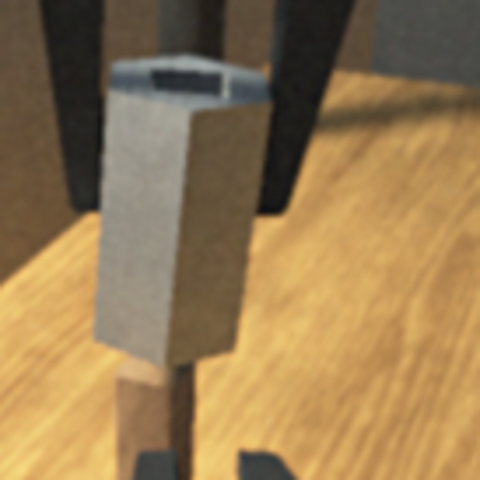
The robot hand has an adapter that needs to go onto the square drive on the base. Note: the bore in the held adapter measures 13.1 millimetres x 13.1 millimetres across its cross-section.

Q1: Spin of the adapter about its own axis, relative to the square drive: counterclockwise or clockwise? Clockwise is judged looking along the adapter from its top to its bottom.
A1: counterclockwise
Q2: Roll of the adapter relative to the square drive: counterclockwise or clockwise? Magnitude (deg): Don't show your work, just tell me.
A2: 23 degrees counterclockwise
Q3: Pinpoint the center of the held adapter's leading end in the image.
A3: (164, 327)
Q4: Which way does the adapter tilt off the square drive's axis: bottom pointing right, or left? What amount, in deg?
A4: 4 degrees left
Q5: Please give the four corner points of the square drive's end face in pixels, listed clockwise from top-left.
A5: (139, 343), (198, 357), (173, 389), (112, 374)
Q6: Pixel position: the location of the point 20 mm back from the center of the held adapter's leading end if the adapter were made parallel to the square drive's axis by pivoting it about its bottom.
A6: (165, 230)
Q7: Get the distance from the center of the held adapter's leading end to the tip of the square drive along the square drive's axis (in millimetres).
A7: 9
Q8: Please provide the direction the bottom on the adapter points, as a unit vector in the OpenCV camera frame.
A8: [-0.06, 0.85, 0.53]
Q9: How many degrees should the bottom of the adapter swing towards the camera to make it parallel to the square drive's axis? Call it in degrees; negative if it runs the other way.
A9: -1
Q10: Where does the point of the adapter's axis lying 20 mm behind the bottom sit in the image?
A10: (174, 229)
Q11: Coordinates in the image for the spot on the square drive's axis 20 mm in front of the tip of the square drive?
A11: (156, 272)
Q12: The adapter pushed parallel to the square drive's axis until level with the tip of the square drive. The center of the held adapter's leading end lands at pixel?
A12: (163, 369)
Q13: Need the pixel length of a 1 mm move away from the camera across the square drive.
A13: 2.7
